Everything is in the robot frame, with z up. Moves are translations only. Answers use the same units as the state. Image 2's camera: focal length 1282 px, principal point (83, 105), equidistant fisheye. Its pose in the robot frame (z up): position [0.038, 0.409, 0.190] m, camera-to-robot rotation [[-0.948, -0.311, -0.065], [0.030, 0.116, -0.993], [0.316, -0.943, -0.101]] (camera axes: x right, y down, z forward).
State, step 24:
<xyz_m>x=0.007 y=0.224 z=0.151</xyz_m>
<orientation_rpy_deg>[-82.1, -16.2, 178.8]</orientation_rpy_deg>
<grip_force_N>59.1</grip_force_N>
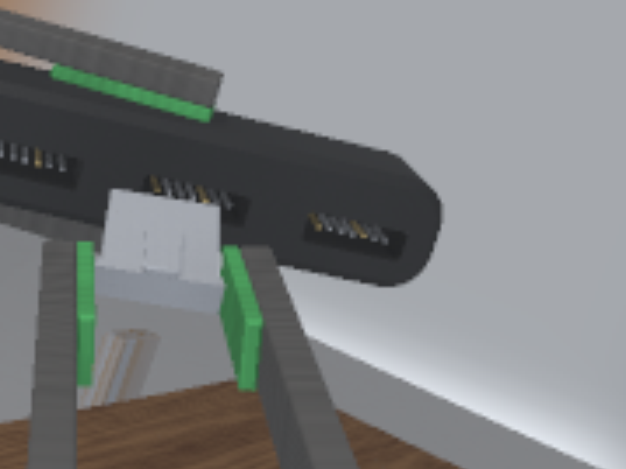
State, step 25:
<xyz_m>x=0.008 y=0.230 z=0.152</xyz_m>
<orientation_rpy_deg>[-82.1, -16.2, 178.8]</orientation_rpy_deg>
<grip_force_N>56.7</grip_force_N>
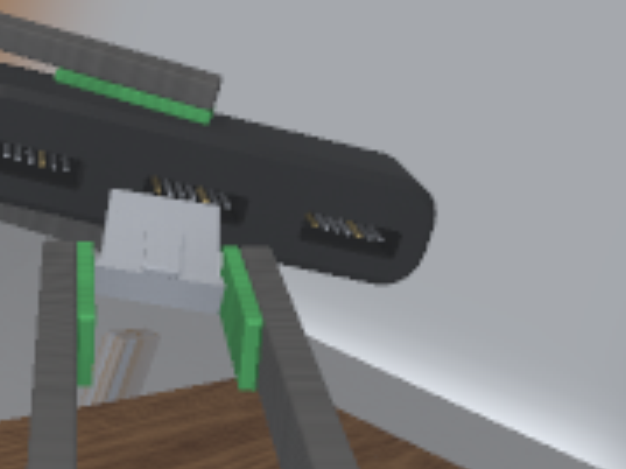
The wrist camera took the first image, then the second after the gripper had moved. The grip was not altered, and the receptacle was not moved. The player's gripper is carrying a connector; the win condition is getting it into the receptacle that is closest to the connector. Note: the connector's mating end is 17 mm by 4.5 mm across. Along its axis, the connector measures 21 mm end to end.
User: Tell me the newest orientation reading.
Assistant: [-82.1, -16.2, 178.8]

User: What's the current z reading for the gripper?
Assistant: 0.152 m
